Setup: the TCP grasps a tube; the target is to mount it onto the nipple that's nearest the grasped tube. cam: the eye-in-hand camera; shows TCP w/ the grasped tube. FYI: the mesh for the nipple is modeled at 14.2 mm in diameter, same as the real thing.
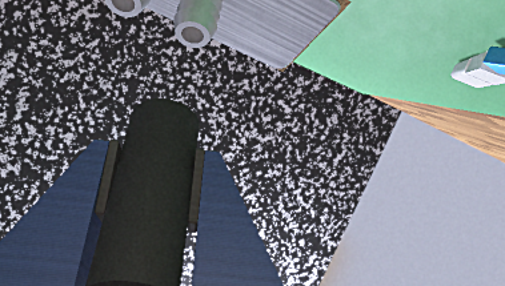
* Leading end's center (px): (165, 121)
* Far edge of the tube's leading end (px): (160, 142)
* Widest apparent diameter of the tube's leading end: 69 px
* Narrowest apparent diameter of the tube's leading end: 45 px
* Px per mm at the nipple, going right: 3.2
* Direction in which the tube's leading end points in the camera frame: [0.05, -0.73, 0.69]
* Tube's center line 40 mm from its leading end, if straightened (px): (126, 262)
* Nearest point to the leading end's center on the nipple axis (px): (171, 110)
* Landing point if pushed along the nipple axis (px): (186, 47)
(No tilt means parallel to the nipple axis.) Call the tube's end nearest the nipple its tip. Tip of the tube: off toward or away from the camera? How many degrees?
Away, 8°
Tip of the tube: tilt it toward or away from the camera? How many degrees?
Toward, 8°
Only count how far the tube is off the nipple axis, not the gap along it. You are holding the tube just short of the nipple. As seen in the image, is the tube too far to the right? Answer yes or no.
No
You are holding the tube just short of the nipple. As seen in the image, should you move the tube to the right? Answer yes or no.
Yes
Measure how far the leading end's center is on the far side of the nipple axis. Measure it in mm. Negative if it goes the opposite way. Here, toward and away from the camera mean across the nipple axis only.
6.2
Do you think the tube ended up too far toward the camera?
No
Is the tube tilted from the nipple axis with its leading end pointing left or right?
Left
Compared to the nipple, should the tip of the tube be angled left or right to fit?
Right.
